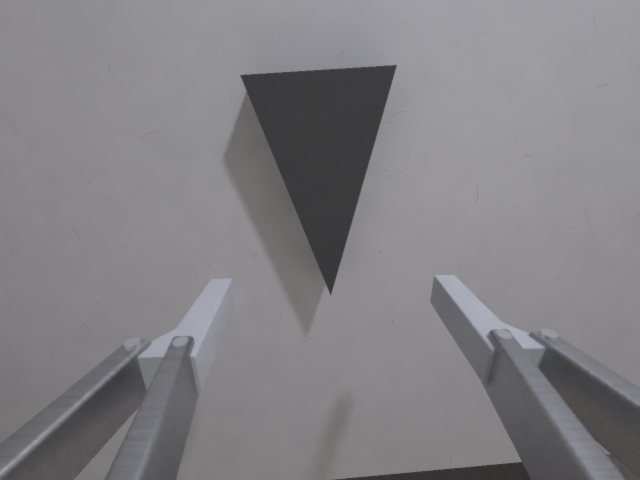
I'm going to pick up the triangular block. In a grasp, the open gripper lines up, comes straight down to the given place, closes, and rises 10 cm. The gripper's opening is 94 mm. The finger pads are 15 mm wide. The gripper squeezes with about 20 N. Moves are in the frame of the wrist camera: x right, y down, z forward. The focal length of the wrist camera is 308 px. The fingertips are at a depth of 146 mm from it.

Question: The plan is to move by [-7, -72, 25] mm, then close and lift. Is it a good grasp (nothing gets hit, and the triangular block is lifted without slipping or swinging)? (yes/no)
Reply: yes

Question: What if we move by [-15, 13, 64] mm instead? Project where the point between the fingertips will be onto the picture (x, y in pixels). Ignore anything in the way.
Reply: [307, 295]

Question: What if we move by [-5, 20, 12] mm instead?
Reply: [323, 326]

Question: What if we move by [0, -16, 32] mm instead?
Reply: [331, 253]

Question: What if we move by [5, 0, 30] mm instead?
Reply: [339, 281]

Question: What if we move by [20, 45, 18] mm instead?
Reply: [369, 370]

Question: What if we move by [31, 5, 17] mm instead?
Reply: [391, 296]

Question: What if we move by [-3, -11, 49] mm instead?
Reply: [324, 260]
